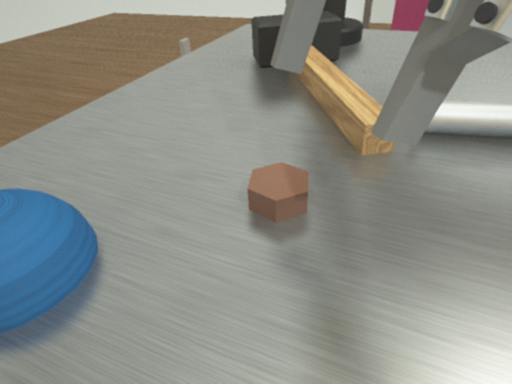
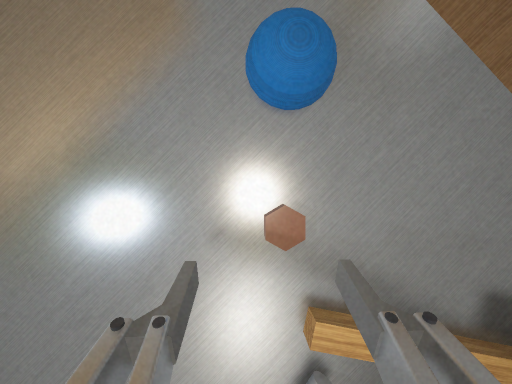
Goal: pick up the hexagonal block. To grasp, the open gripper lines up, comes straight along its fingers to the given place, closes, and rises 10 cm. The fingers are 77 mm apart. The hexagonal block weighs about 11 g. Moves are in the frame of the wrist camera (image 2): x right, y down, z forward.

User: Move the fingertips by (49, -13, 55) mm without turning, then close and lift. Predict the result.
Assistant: A finger hits the hexagonal block on the way in.

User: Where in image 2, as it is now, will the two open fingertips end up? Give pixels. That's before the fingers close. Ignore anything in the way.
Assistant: (277, 231) and (372, 230)

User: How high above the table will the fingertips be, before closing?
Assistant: 10 mm

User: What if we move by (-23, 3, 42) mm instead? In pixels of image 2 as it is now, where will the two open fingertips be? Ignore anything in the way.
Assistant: (181, 256) and (285, 255)

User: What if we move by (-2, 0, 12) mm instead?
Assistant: (200, 265) and (327, 264)
